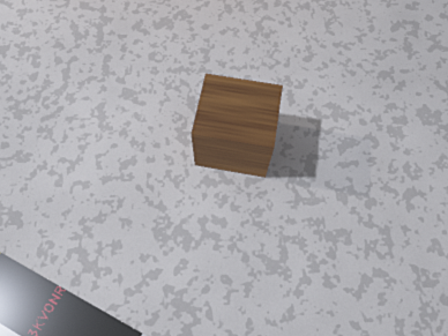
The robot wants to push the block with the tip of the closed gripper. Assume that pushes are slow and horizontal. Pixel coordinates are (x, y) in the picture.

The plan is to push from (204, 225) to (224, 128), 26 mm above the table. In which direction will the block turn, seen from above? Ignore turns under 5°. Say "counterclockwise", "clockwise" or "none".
clockwise
